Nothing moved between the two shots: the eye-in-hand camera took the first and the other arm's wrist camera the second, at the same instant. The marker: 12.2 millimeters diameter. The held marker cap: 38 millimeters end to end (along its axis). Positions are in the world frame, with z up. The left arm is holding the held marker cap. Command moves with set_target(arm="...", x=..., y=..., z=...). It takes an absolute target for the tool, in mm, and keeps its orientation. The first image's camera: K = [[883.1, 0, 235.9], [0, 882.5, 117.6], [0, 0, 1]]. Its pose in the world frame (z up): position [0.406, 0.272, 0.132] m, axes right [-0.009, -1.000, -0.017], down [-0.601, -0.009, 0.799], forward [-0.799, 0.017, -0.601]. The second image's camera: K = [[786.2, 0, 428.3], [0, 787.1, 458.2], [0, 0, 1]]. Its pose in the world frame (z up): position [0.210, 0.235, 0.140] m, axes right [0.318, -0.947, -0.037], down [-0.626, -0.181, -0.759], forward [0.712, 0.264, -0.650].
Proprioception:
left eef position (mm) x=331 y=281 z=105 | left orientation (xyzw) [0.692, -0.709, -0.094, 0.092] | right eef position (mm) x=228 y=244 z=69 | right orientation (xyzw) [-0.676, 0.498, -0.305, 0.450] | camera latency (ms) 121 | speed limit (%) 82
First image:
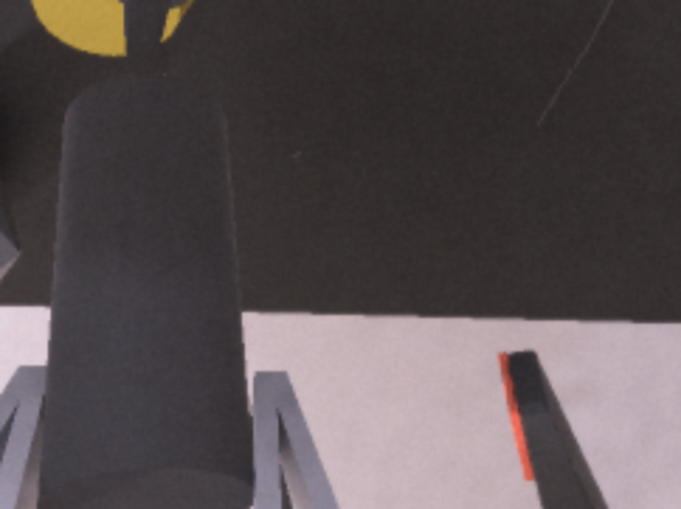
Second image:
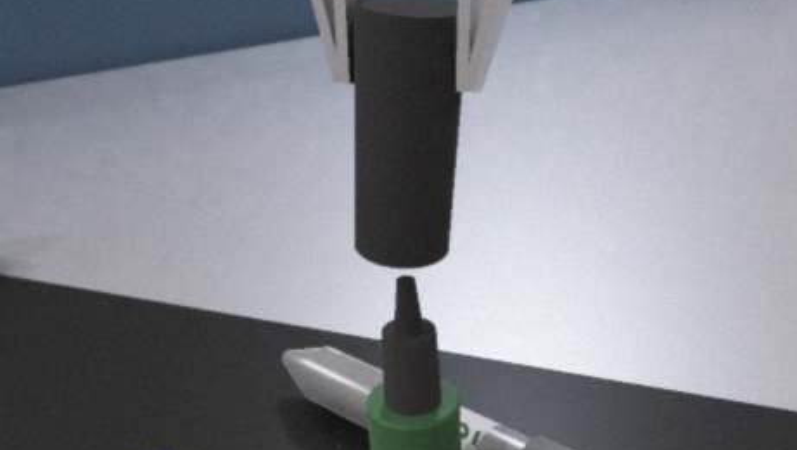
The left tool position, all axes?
x=331 y=281 z=105
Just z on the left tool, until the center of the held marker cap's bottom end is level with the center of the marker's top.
set_target(arm="left", x=331, y=281, z=97)
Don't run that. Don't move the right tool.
set_target(arm="right", x=228, y=244, z=69)
